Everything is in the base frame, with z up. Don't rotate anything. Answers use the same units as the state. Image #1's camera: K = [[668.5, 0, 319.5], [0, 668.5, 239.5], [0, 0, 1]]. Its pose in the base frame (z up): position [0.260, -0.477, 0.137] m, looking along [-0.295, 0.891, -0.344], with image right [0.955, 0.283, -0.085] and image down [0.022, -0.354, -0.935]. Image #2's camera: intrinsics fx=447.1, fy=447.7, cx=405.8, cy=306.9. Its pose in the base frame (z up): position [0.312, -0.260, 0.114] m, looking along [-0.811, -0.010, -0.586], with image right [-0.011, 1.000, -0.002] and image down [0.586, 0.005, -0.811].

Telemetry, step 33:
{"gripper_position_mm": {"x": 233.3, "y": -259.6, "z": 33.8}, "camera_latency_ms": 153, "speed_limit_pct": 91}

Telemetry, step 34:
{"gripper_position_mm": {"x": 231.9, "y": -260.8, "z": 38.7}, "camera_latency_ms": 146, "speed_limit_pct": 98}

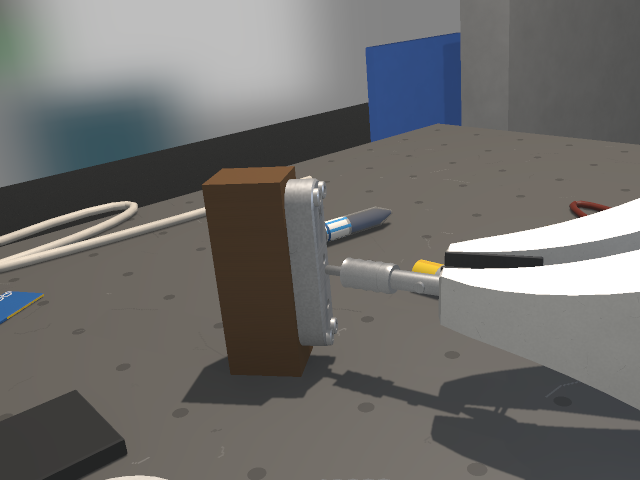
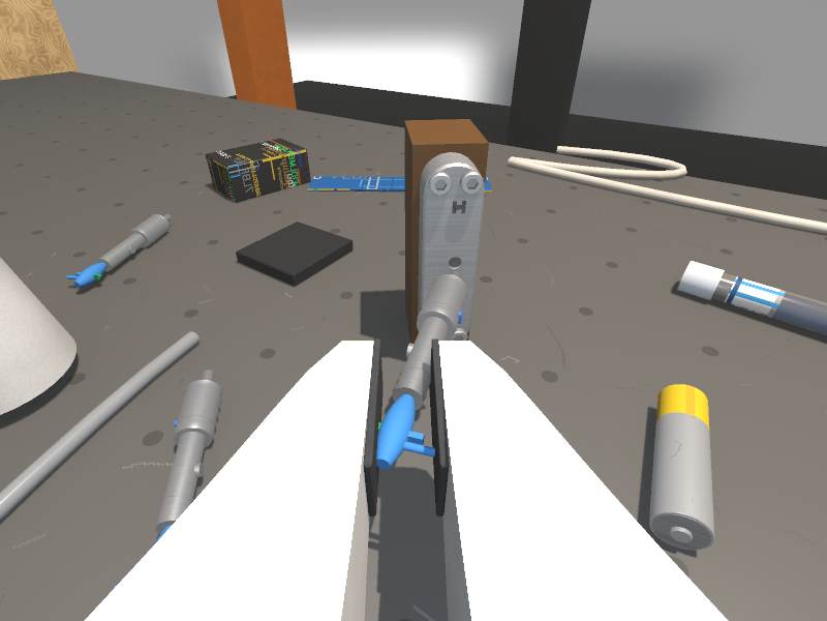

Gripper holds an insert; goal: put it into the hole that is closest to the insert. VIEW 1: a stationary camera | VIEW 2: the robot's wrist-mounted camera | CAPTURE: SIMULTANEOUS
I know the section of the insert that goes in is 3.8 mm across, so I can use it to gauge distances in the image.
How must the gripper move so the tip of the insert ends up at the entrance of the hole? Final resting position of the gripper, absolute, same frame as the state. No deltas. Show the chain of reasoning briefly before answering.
Now at {"x": 231.9, "y": -260.8, "z": 38.7}
Move by {"x": -0.8, "y": -0.2, "z": 4.6}
x: 231.9 - 0.8 = 231.1
y: -260.8 - 0.2 = -261.0
z: 38.7 + 4.6 = 43.3
Answer: {"x": 231.1, "y": -261.0, "z": 43.3}
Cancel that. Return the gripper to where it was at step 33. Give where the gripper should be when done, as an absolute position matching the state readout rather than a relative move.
{"x": 233.3, "y": -259.6, "z": 33.8}
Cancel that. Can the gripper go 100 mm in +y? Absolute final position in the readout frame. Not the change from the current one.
{"x": 231.9, "y": -160.8, "z": 38.7}
